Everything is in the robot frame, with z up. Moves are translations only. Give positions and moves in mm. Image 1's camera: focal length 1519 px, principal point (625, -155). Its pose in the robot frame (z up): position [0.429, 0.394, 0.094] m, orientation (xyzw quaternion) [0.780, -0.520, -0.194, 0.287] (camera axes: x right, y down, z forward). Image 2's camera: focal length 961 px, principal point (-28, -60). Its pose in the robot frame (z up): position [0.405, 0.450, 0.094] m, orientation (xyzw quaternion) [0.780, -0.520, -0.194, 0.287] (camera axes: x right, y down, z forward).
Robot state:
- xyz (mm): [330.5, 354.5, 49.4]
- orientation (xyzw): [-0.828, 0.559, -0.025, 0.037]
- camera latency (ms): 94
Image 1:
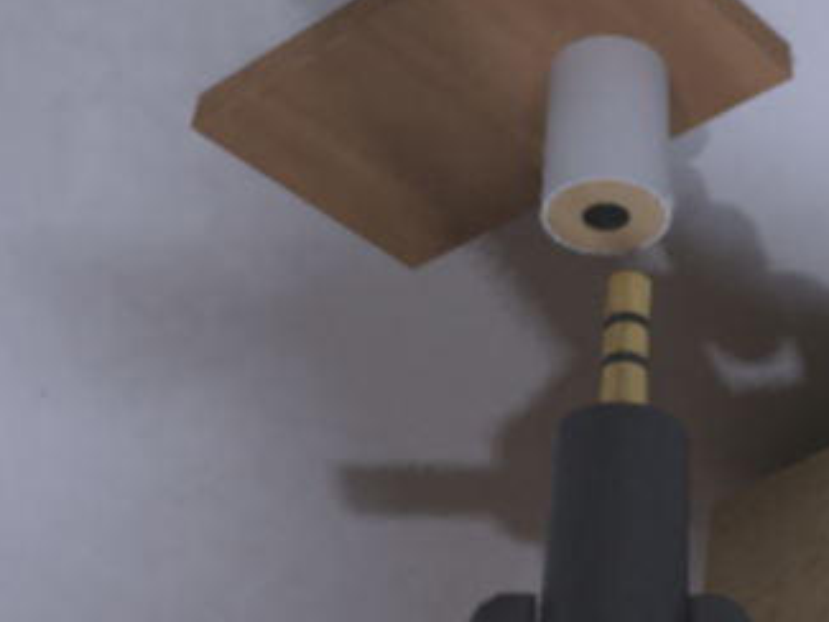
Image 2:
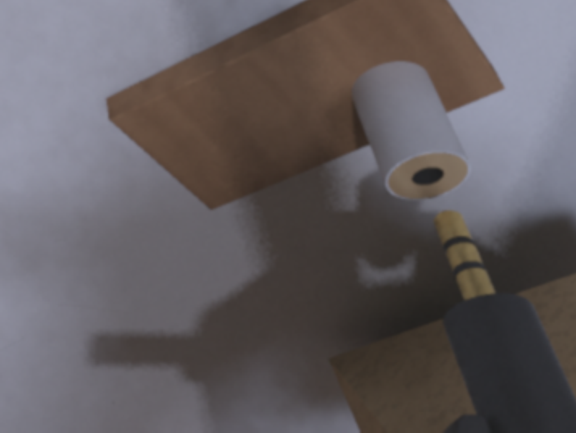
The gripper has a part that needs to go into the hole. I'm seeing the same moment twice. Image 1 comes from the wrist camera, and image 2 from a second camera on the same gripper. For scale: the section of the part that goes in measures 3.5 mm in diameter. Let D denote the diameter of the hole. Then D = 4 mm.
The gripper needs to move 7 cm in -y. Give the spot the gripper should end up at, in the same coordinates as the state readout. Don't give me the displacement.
[330.5, 284.5, 49.4]
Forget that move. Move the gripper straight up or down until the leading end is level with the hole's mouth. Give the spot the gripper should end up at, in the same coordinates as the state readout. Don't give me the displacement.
[330.5, 354.5, 45.5]
